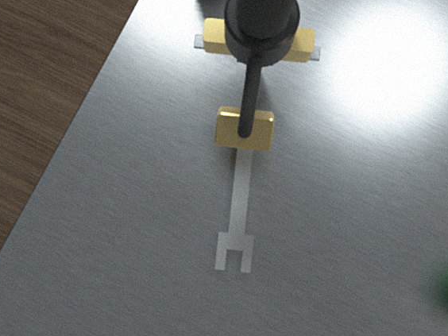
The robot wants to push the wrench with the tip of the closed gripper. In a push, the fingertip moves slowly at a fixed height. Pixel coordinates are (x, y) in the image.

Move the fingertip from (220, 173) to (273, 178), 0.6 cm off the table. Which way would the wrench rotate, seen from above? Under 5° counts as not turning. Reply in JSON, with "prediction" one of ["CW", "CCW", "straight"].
{"prediction": "CW"}
